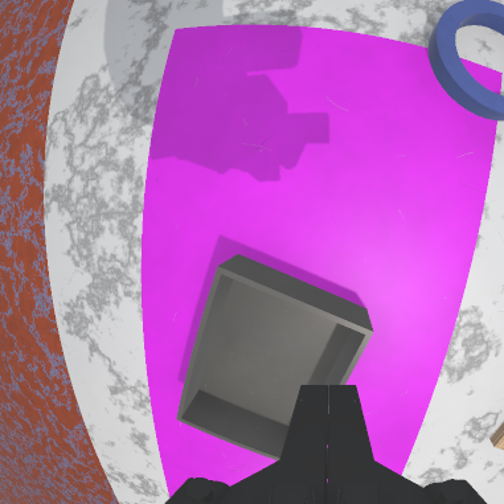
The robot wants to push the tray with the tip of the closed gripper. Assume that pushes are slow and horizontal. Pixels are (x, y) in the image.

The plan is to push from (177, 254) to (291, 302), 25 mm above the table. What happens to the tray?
It slides, and turns clockwise by about 35° (seen from above).
